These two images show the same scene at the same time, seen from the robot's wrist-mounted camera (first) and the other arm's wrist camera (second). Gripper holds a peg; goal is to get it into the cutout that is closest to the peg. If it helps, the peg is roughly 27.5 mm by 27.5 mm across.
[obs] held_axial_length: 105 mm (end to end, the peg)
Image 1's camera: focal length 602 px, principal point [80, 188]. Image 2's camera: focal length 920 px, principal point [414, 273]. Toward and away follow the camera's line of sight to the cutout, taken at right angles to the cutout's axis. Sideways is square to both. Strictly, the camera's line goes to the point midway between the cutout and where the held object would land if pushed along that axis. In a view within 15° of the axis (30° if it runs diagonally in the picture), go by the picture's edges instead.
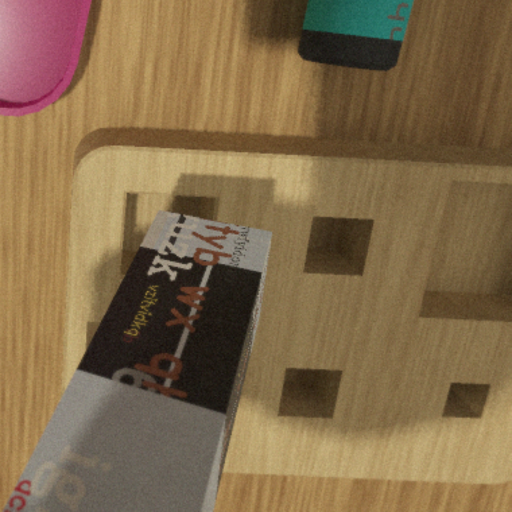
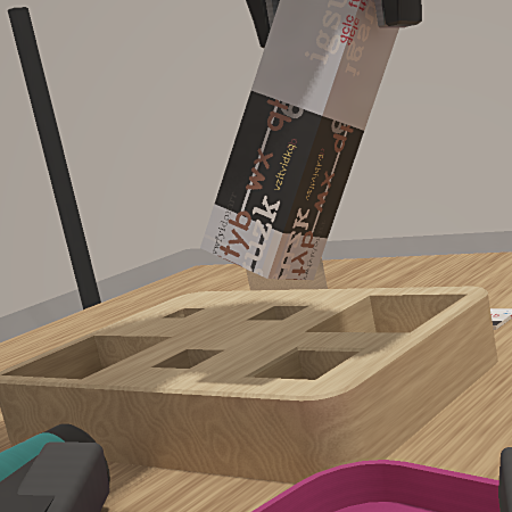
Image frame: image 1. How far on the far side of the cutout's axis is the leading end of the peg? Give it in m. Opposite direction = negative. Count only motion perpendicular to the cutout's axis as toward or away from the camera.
-0.0046

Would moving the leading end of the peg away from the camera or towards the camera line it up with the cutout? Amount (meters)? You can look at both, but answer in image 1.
Away, 0.0046 m

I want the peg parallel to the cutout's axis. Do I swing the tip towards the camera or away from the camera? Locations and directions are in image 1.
Away

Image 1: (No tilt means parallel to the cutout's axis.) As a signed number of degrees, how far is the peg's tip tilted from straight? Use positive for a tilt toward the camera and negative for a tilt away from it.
+6.7°

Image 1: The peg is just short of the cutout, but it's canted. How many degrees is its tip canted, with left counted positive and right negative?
-28.5°

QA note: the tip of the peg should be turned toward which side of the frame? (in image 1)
Left
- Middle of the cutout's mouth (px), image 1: [167, 237]
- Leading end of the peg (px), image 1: [210, 263]
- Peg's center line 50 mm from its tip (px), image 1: [151, 426]
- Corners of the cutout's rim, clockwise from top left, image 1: [127, 193], [216, 198], [205, 279], [120, 275]
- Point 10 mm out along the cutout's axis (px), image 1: [172, 250]
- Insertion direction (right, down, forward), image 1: [0.00, -0.29, 0.96]
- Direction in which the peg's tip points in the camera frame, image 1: [0.39, -0.53, 0.75]
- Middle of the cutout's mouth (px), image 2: [305, 362]
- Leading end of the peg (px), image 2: [258, 264]
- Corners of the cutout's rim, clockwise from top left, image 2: [248, 375], [297, 347], [361, 349], [314, 378]
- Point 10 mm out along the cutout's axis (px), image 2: [300, 334]
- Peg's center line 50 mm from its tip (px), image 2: [306, 118]
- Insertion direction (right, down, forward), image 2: [0.16, 0.96, 0.22]
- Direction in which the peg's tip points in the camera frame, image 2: [-0.33, 0.93, 0.13]
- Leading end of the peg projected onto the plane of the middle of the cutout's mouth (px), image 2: [280, 370]
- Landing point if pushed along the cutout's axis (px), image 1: [185, 215]
